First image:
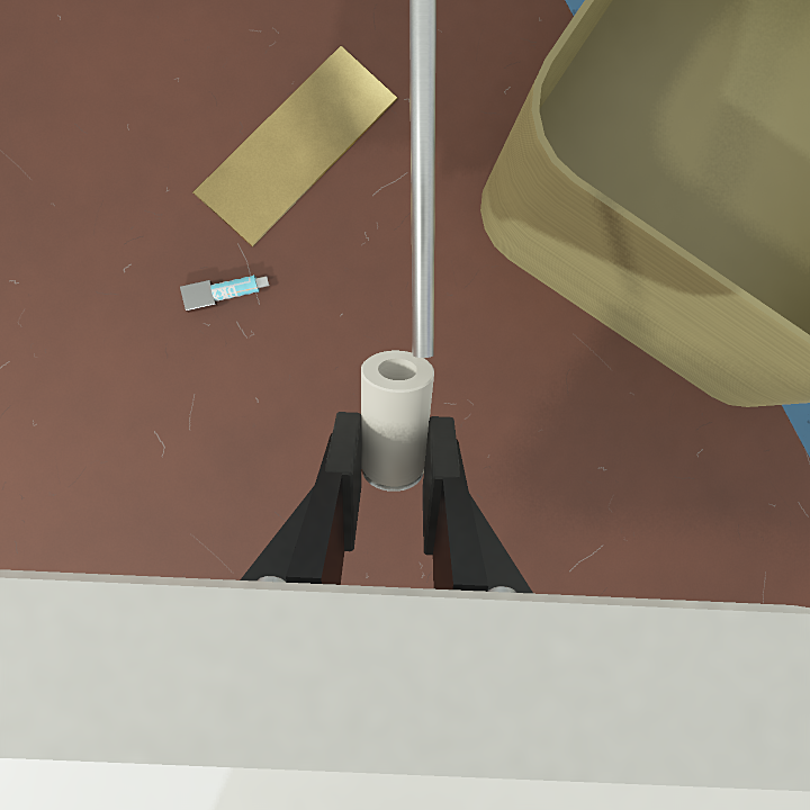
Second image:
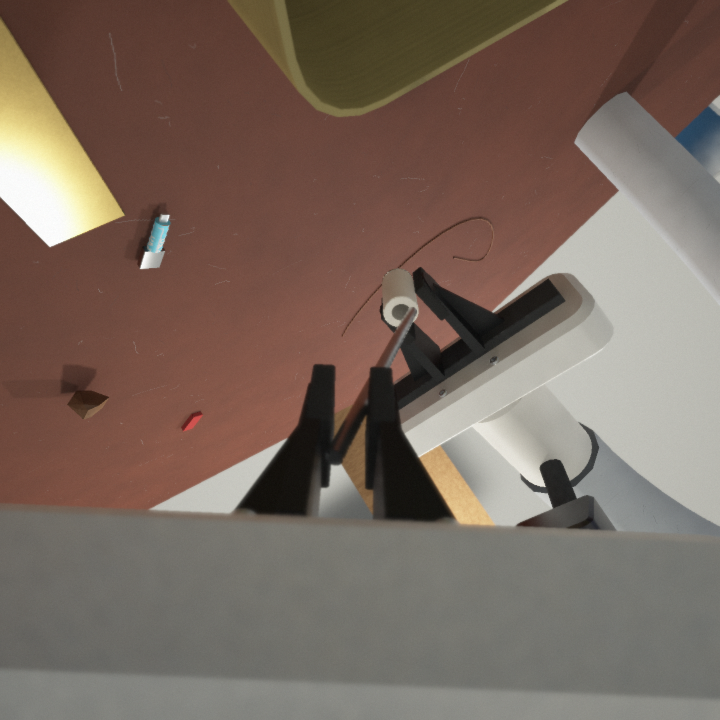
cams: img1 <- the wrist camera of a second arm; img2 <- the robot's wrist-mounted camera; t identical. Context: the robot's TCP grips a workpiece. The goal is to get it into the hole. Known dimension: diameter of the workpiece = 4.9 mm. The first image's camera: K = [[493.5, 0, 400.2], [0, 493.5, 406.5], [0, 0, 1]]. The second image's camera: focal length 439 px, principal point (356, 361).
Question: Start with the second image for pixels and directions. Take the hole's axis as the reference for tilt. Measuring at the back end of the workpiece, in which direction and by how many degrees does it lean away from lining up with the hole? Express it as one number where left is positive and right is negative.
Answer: +12.7°
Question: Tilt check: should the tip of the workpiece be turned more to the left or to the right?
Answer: left
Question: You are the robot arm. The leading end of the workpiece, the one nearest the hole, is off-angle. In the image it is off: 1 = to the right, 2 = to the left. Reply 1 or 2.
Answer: 1
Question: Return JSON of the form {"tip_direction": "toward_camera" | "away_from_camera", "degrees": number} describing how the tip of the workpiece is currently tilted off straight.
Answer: {"tip_direction": "away_from_camera", "degrees": 13.1}
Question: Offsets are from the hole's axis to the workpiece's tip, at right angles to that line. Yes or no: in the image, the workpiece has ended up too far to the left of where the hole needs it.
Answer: No
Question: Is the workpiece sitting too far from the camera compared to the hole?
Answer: No
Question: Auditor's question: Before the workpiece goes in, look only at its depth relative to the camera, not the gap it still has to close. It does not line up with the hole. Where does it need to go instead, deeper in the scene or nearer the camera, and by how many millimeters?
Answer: Deeper in the scene, 2.1 mm
